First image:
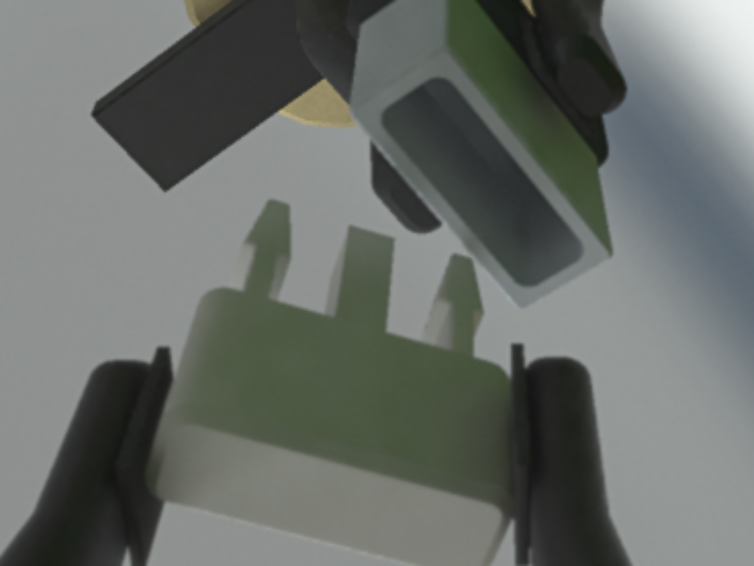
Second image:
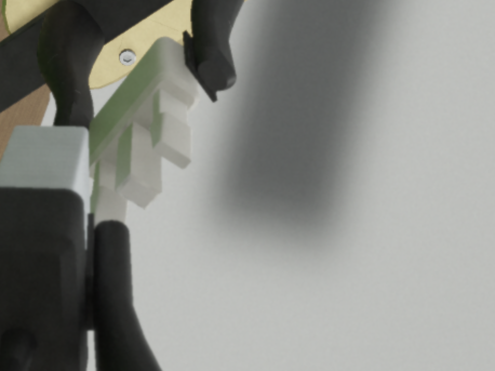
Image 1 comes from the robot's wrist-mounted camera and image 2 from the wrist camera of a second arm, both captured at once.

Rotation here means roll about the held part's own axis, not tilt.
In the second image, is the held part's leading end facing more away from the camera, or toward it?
Toward
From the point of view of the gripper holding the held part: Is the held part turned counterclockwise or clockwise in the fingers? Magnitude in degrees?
Clockwise, 19°
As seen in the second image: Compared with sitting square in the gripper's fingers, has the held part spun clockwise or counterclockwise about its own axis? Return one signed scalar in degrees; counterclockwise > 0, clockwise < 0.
19
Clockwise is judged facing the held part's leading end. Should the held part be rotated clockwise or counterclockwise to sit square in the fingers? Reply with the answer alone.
Clockwise
